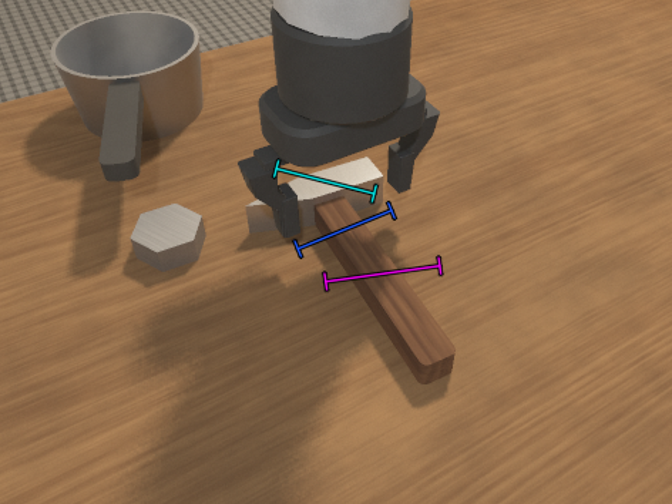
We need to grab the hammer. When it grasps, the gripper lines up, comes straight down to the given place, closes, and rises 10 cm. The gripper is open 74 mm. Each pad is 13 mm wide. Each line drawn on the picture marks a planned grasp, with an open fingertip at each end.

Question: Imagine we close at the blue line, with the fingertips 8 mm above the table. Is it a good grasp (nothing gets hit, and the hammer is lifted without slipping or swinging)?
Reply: Yes.
